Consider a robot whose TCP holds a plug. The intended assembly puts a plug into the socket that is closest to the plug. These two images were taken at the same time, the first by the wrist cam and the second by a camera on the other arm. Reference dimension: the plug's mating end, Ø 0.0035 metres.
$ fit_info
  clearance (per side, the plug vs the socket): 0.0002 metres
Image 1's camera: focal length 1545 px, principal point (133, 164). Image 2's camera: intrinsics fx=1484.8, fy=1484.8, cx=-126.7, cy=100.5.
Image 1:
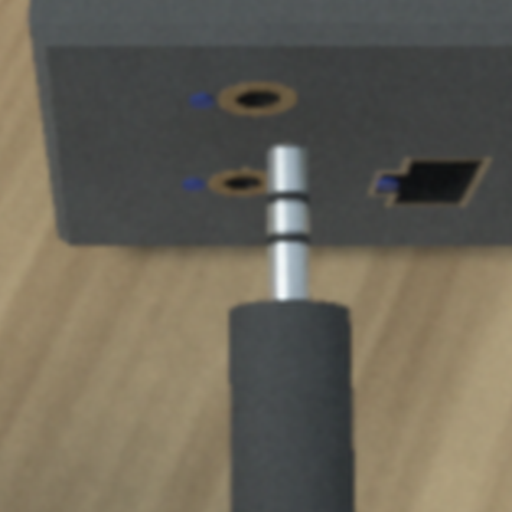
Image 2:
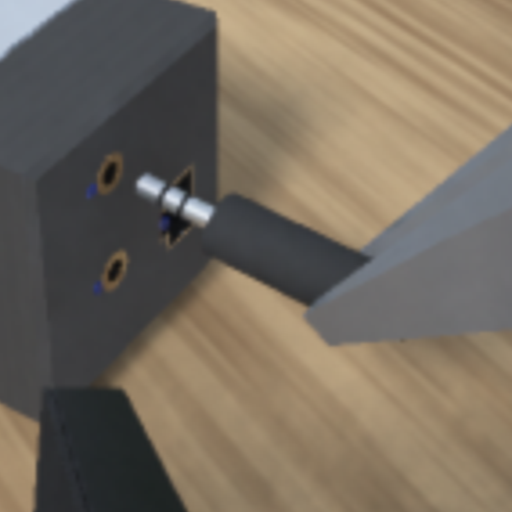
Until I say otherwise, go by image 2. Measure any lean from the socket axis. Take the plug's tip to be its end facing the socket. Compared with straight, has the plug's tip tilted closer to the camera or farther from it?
Closer to the camera.

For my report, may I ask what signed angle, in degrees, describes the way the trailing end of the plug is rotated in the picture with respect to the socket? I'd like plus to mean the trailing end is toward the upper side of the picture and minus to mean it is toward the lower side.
-5.0°

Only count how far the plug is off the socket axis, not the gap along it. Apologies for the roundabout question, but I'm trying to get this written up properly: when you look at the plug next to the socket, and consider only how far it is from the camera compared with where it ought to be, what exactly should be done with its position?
Move it closer to the camera

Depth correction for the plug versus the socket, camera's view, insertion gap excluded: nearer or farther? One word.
nearer

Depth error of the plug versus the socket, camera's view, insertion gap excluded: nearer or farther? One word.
farther
